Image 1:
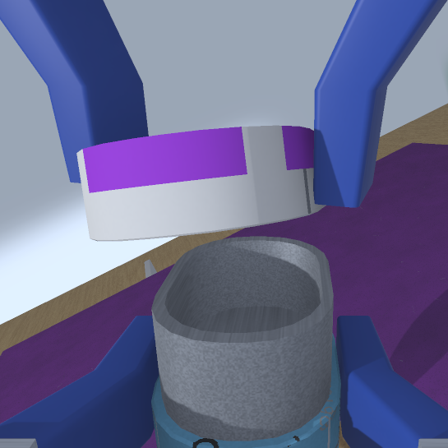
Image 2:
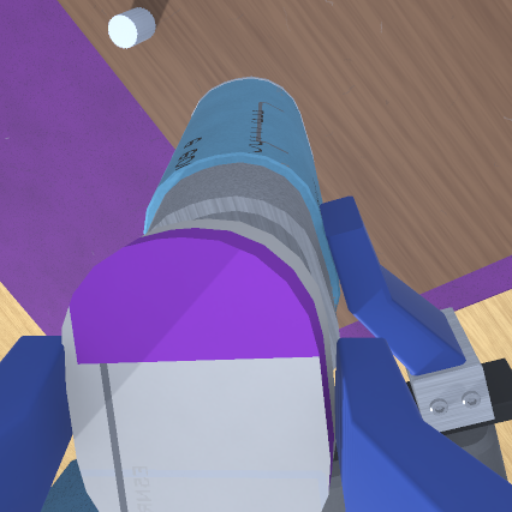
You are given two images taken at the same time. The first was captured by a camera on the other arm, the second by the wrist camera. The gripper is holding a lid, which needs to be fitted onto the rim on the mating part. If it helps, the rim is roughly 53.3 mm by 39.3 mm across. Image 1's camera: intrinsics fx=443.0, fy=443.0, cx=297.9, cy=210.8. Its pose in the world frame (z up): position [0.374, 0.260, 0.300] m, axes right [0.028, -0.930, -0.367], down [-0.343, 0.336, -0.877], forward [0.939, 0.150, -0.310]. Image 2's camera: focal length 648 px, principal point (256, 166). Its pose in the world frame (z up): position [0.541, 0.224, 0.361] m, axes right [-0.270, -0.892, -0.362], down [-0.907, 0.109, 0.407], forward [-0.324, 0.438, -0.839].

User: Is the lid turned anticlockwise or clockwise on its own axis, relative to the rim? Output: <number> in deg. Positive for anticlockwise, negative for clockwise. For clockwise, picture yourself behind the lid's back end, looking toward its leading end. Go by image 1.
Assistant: -9
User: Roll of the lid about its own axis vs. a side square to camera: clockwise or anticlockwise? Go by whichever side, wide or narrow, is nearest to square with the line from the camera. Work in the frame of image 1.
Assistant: clockwise
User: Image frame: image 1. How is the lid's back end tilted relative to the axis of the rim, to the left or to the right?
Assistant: left
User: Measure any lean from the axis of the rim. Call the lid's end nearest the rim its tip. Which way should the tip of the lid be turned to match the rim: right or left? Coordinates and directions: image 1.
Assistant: Left
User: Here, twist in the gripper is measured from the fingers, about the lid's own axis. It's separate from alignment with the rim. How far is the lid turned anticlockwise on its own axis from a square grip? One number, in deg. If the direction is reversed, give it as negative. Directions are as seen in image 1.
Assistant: 7
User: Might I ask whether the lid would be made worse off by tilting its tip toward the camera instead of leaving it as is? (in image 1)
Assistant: Yes
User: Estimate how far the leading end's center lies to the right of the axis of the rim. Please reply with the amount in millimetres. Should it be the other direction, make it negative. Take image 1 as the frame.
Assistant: -5
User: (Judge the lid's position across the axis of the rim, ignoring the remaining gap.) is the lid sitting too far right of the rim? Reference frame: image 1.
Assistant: no
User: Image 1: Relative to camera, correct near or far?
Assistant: Far
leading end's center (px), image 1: (224, 217)
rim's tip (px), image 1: (248, 277)
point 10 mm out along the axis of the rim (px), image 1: (247, 238)
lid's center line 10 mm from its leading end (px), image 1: (218, 173)
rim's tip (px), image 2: (239, 312)
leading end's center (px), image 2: (215, 369)
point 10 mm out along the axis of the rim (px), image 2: (237, 338)
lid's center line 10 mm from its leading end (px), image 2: (201, 392)
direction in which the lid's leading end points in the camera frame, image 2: [0.20, -0.12, 0.97]
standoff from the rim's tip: 16 mm
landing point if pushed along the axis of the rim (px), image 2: (221, 325)
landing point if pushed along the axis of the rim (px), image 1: (228, 280)
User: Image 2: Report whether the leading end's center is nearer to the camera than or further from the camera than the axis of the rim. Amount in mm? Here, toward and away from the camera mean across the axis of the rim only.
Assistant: further, 4 mm
